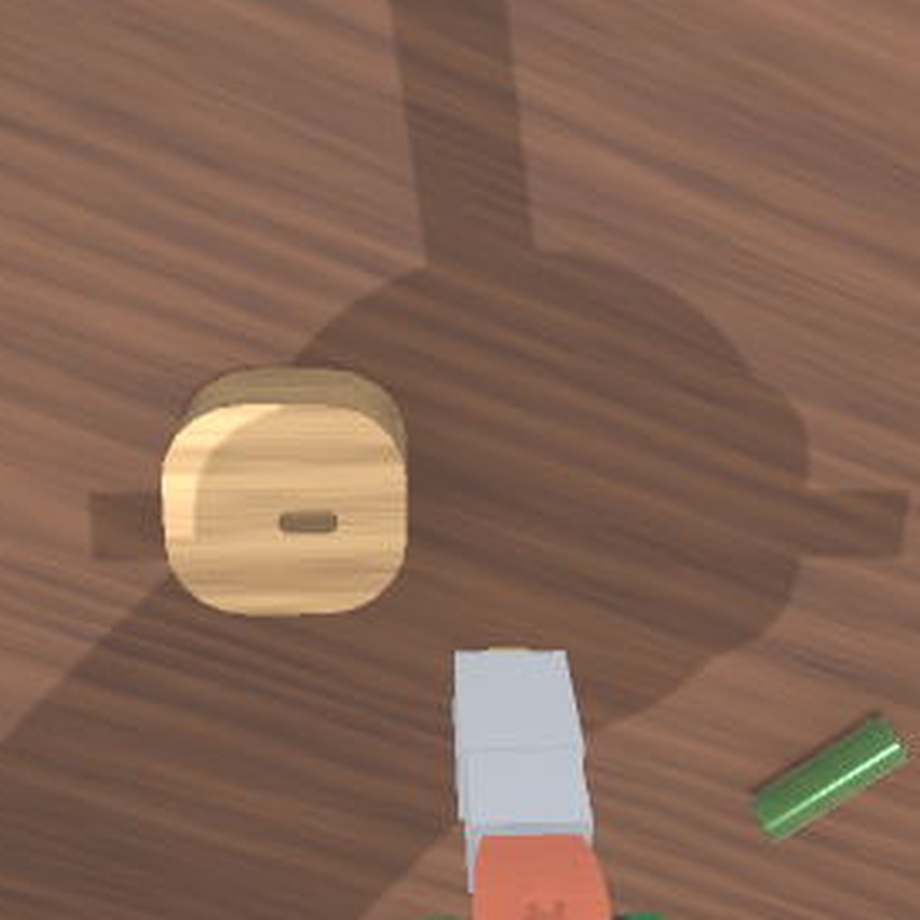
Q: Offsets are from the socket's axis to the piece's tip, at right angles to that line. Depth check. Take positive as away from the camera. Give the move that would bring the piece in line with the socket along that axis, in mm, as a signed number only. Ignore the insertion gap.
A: -10
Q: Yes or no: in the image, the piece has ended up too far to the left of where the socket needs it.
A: No
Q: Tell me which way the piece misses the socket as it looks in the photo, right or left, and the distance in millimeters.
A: Right, 28 millimeters
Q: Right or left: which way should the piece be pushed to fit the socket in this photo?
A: It should be pushed to the left.
